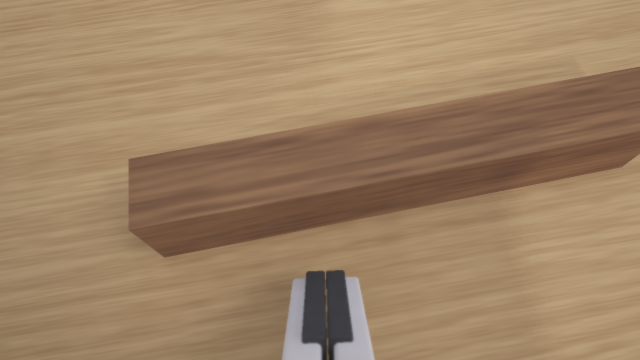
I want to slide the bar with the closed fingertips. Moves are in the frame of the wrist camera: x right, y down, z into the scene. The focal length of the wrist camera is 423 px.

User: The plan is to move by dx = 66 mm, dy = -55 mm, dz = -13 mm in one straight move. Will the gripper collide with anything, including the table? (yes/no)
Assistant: no
